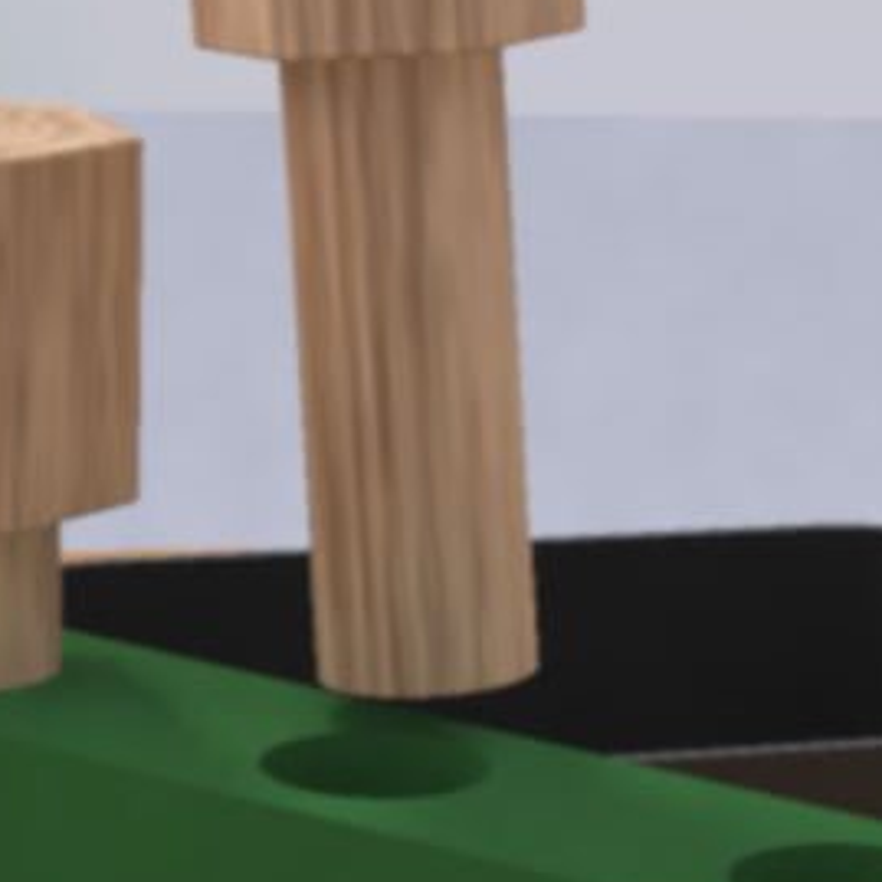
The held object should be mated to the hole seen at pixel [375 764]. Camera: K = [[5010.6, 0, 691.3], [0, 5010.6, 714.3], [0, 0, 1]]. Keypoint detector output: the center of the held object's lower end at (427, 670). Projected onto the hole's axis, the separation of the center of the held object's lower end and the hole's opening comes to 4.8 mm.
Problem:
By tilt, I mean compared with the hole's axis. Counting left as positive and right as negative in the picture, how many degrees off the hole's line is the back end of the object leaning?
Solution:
5.0°

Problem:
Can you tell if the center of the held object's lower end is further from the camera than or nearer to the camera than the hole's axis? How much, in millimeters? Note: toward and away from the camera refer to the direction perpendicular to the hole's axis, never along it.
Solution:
21 mm further

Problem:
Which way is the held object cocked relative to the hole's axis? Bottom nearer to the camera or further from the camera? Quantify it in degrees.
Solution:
2.7 degrees nearer

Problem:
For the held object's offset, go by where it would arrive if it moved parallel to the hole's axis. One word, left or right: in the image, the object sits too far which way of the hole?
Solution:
right

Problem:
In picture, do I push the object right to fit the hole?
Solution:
No

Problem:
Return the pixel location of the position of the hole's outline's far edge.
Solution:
(376, 731)

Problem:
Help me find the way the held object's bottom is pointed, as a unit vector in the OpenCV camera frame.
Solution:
[0.05, 0.97, 0.24]

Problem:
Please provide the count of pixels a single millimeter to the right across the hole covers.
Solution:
9.3

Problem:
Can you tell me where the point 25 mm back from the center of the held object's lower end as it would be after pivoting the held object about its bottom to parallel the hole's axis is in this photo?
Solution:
(434, 453)

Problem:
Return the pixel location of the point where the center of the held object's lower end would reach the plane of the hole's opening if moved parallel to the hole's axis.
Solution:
(426, 712)

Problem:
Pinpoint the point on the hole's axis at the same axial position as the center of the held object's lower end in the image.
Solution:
(376, 722)

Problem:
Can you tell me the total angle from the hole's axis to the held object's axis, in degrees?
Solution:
5.7
